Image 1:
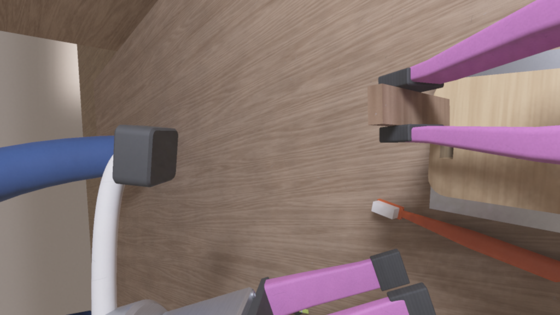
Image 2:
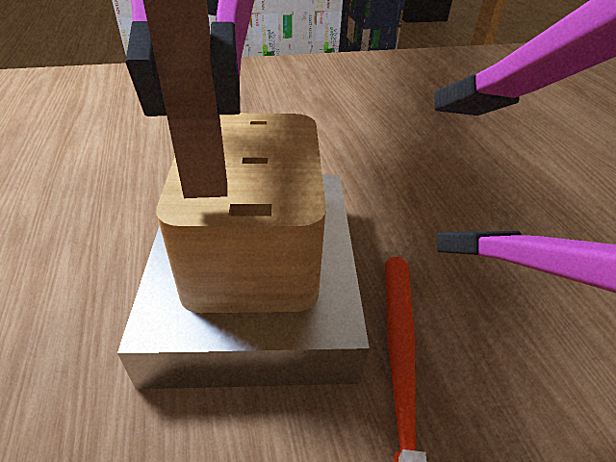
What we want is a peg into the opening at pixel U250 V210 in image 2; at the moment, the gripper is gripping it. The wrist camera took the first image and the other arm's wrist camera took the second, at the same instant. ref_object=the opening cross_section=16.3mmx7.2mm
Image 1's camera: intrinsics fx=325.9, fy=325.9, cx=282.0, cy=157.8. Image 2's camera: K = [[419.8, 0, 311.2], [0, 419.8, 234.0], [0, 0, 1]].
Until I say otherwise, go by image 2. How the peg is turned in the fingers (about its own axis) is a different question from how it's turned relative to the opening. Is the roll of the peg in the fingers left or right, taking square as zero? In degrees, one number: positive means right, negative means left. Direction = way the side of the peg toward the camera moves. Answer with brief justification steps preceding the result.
Across its tip, its midline runs from (184,193) to (227,191)
Square in the fingers, that would run from (184,193) to (227,191)
So it's rolled about 0°
=> 0
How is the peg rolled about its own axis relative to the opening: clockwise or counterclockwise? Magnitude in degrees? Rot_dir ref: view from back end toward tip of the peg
counterclockwise, 4 deg
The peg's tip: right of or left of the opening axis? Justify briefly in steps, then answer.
Tip at (206,192), opening at (250,210)
Gap along the axis ≈ 8.3 mm
Pushed straight in, it lands at (209,209)
Its miss has a component of 41.1 px left
Scale that way ≈ 2.64 px/mm
Offset = 41.1 / 2.64 = 15.6 mm
=> left
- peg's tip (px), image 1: (443,114)
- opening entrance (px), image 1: (447,144)
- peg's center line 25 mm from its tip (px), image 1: (422,111)
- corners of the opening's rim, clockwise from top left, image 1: (441,129), (454,129), (452,159), (439,158)
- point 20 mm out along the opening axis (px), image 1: (431,144)
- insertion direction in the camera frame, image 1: [0.74, -0.03, 0.68]
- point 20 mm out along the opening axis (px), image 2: (247,166)
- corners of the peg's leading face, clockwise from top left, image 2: (185,187), (227,186), (227,196), (183,198)
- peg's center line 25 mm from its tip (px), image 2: (196,131)
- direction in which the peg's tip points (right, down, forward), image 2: [-0.04, 0.73, 0.68]
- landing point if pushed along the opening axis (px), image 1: (449,115)
